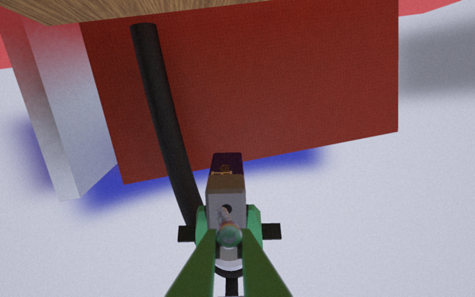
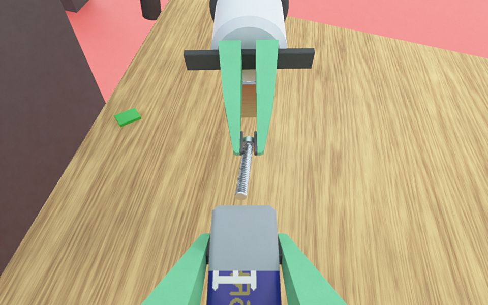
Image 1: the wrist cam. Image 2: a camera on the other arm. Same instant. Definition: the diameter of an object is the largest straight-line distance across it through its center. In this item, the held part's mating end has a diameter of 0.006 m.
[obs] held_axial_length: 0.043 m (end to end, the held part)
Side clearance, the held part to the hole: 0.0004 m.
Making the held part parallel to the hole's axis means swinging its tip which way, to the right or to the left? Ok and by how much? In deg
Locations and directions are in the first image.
Right, 5 deg
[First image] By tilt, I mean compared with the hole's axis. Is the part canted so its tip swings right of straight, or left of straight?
Left
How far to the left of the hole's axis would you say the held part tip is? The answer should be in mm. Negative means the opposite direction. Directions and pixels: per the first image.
2.4
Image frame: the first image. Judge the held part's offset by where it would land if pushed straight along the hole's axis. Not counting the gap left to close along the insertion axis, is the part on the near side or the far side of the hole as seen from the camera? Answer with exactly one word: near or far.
near
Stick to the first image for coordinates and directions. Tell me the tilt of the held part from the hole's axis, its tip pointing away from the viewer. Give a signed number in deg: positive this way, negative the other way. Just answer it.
20
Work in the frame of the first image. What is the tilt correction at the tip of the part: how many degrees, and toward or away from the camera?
20° toward the camera
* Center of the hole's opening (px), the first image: (226, 209)
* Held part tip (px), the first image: (221, 212)
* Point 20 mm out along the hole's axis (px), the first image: (225, 230)
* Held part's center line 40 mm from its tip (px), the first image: (228, 234)
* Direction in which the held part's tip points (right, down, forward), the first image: [-0.13, 0.04, 0.99]
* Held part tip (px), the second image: (240, 196)
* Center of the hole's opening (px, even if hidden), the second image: (244, 218)
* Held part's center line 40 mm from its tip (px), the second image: (248, 144)
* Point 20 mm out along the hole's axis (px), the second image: (244, 176)
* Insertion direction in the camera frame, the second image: [0.00, 0.88, -0.48]
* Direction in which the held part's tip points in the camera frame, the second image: [-0.11, 0.65, -0.75]
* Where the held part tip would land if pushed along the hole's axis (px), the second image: (240, 222)
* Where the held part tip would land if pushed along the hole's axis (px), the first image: (222, 200)
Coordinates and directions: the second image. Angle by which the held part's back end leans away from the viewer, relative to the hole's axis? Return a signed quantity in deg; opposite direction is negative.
20
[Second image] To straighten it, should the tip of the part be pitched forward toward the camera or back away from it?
The tip should be pitched back away from the camera.
